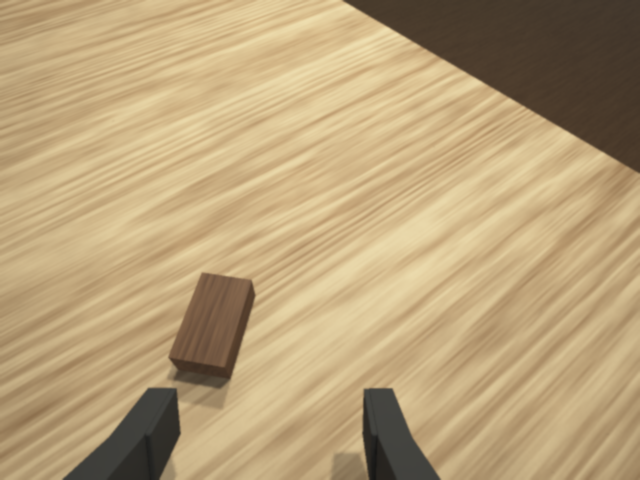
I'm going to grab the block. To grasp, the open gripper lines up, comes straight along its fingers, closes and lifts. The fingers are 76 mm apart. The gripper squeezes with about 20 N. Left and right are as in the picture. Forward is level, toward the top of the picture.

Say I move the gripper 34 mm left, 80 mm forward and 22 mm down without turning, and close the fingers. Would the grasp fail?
No
